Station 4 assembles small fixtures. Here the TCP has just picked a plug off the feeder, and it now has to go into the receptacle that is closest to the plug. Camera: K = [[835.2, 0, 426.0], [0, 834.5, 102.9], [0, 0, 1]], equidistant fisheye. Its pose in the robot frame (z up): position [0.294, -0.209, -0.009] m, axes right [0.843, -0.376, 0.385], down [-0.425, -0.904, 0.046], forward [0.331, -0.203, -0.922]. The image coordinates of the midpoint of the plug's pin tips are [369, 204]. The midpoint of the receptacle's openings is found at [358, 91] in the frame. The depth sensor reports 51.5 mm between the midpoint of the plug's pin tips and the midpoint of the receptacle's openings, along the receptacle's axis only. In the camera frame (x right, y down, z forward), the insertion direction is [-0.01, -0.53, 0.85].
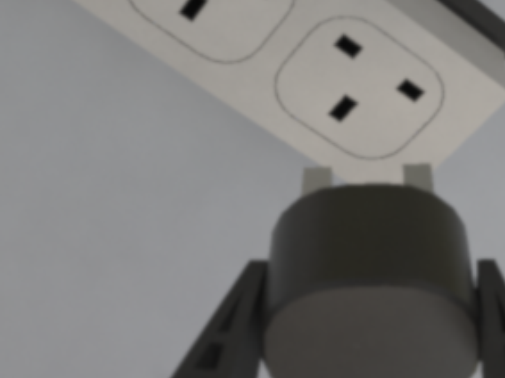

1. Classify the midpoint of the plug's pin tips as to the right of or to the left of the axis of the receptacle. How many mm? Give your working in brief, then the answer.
Tip at [369, 204], receptacle at [358, 91]
Gap along the axis ≈ 51.5 mm
Pushed straight in, it lands at [377, 89]
Its miss has a component of 18.5 px to the right
Scale that way ≈ 3.55 px/mm
Offset = 18.5 / 3.55 = 5.2 mm
Answer: Right, 5.2 mm

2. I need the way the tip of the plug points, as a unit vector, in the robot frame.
[0.45, 0.33, -0.83]

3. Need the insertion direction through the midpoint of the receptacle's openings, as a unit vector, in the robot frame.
[0.50, 0.31, -0.81]

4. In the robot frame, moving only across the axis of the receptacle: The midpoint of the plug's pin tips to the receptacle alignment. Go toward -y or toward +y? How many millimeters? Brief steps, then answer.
Move to the right ≈ -5.2 mm, along [0.82, -0.47, 0.32]
Move further from the camera ≈ 1.3 mm, along [-0.28, -0.83, -0.49]
y: -5.2 × -0.47 + 1.3 × -0.83 = 1.4 mm
Answer: +y, 1.4 mm

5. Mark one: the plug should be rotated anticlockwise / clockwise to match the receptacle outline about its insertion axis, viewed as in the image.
clockwise

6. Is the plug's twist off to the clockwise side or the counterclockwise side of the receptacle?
counterclockwise

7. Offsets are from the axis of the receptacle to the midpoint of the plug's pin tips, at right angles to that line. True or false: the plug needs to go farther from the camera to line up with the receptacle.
True

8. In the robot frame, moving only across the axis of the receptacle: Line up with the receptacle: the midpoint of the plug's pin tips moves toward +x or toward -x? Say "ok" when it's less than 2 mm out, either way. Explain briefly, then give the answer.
Move to the right ≈ -5.2 mm, along [0.82, -0.47, 0.32]
Move further from the camera ≈ 1.3 mm, along [-0.28, -0.83, -0.49]
x: -5.2 × 0.82 + 1.3 × -0.28 = -4.6 mm
Answer: -x

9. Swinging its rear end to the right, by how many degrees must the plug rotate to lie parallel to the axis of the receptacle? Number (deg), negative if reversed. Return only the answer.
-3

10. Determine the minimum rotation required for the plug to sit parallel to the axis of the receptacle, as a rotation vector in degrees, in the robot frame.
[-1, -2, -1]

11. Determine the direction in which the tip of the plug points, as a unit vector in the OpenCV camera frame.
[-0.06, -0.53, 0.85]

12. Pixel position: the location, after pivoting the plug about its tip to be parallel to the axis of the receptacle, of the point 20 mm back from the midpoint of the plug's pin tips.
[365, 263]
